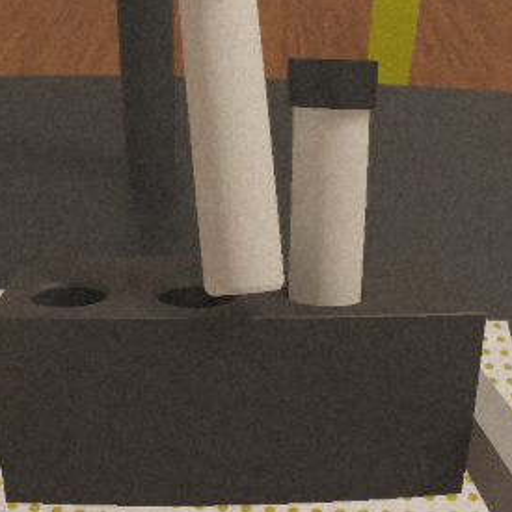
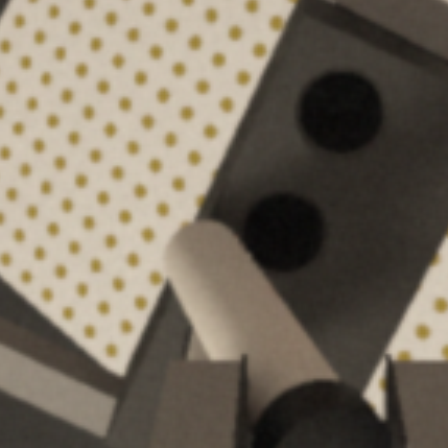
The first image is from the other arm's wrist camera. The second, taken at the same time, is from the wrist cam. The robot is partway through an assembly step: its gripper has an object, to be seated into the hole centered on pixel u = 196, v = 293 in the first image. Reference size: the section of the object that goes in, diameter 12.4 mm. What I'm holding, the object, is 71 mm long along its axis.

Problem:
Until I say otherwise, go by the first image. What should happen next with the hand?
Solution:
Swing the object's back end 6 degrees right and 14 degrees towards the camera, pivoting on its tip. Shift the object 8 mm left and 10 mm away from the camera. Then slide it straight in.
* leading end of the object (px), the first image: (244, 291)
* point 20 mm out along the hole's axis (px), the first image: (196, 176)
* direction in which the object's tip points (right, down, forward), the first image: [0.09, 1.00, -0.01]
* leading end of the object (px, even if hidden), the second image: (201, 255)
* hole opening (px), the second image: (283, 235)
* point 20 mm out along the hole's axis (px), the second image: (282, 277)
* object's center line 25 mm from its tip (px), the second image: (237, 314)
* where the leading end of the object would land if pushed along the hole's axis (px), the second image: (202, 248)
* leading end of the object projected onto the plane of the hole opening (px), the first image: (244, 314)
